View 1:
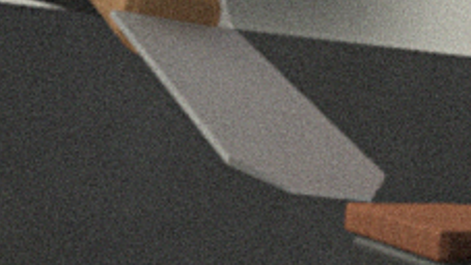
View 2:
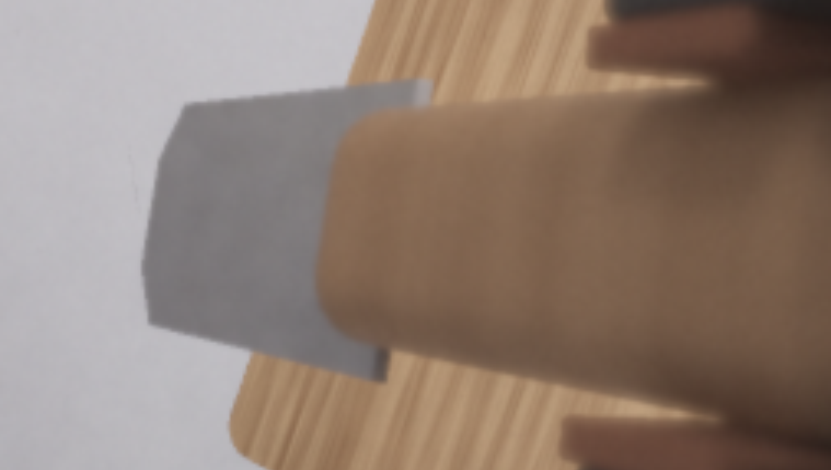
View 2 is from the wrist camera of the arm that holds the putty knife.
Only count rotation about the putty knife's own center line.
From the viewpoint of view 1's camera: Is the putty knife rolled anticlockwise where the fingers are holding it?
Yes
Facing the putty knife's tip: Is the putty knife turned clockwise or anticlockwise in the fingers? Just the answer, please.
Anticlockwise
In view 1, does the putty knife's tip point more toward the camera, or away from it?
Toward
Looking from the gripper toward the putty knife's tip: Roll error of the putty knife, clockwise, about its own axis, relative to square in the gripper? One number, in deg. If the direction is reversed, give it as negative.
5
